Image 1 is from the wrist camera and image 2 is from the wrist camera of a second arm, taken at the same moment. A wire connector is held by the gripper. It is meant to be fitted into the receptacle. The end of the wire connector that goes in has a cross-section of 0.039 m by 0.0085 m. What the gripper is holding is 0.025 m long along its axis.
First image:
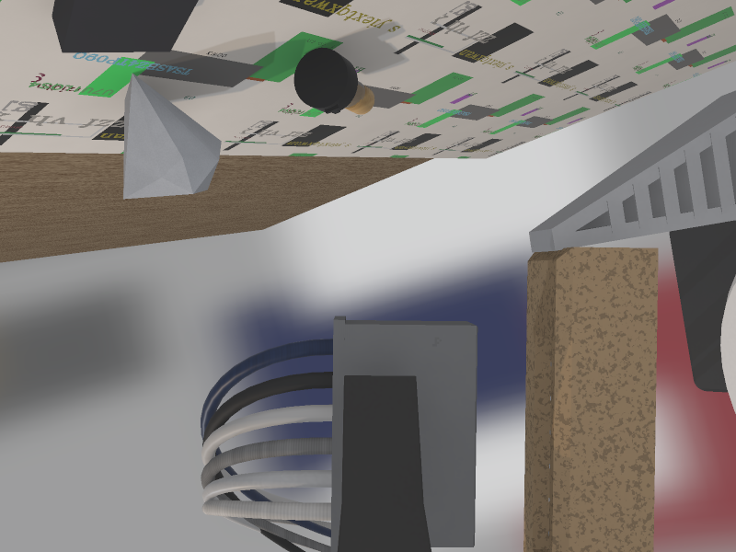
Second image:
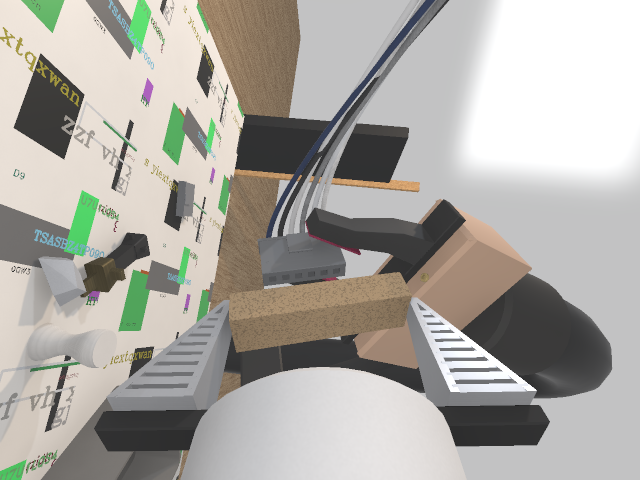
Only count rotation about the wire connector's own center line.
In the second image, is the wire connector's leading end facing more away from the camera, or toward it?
Toward
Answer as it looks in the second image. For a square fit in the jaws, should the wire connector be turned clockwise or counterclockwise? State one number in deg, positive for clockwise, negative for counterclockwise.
31
